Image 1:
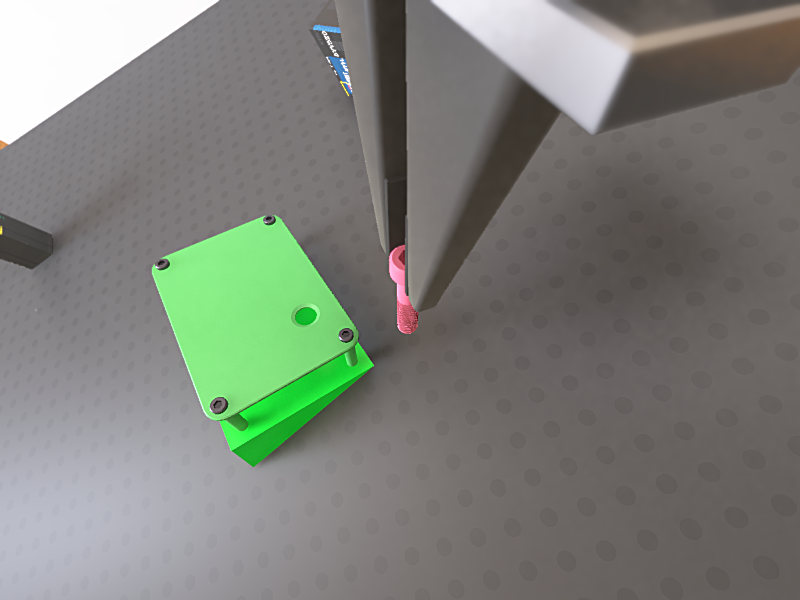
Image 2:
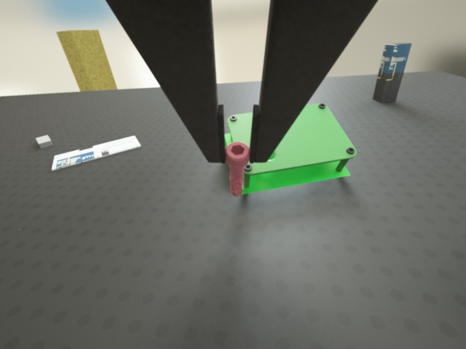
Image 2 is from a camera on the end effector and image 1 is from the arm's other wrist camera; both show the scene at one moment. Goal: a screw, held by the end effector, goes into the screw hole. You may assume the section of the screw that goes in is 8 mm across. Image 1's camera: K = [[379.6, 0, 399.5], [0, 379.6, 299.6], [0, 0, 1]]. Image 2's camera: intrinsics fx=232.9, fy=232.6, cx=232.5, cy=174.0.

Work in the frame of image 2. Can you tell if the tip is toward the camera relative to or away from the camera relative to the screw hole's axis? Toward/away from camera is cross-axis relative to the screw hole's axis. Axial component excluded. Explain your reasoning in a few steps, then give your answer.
Image 2: tip at (236, 191), screw hole at (268, 154)
Image 1: tip at (407, 325), screw hole at (305, 315)
Let g be the gap along the axis, d the offset away from image 2's camera, and s the offset to the right in image 2
s ≈ -18.6 mm
In image 2 it looks -26.5 mm out along the axis: 0.65 g + 0.76 d + 0.06 s = -26.5
In image 1 it looks 34.6 mm across the axis (right is positive): -0.98 d + 0.2 s = 34.6
Solving: g = 6.7 mm, d = -39.1 mm
So: toward
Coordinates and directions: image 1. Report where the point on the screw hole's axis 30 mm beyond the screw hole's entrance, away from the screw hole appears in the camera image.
(288, 269)
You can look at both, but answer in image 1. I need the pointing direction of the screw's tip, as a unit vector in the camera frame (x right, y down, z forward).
[0.00, 0.57, 0.82]
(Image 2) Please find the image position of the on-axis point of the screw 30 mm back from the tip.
(237, 162)
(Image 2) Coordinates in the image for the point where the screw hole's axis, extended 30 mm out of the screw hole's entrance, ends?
(274, 124)
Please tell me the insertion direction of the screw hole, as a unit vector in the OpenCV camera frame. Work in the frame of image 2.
[0.00, 0.57, 0.82]
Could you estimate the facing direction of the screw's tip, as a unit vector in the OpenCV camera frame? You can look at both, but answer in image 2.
[0.00, 0.57, 0.82]
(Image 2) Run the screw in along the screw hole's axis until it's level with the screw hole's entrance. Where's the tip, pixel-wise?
(236, 196)
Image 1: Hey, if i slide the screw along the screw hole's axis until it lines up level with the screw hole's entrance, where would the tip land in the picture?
(407, 334)
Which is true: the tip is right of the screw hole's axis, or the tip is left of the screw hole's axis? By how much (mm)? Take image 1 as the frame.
right, 39.3 mm
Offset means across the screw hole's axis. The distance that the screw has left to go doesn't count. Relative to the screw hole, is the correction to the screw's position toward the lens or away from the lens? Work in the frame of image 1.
Away from the lens
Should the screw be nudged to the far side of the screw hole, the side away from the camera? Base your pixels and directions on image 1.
Yes
